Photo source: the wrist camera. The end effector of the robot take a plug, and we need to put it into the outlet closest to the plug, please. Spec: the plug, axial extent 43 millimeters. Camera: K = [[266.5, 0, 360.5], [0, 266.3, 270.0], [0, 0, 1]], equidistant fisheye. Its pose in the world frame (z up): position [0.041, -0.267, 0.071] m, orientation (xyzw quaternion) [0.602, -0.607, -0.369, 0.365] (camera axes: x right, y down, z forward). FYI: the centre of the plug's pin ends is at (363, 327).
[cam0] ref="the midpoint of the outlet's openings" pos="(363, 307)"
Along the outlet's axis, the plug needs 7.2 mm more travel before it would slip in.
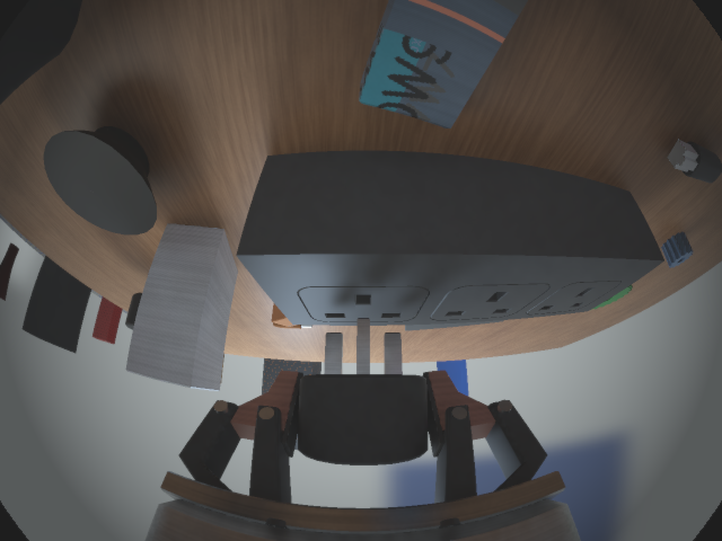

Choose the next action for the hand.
It's lined up and straight, so guide it straight in.
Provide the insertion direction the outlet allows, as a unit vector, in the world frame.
[0.00, 0.00, -1.00]
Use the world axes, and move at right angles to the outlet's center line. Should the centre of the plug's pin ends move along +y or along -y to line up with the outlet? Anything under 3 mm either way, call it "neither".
neither
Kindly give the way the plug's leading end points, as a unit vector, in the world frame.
[0.00, 0.00, -1.00]
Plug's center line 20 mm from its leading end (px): (363, 384)
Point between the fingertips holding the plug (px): (363, 382)
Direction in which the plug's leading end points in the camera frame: [0.01, -0.89, 0.46]
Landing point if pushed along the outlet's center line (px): (363, 307)
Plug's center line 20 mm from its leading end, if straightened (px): (363, 384)
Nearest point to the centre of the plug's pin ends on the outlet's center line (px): (363, 327)
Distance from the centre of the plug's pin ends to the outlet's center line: 0.1 mm
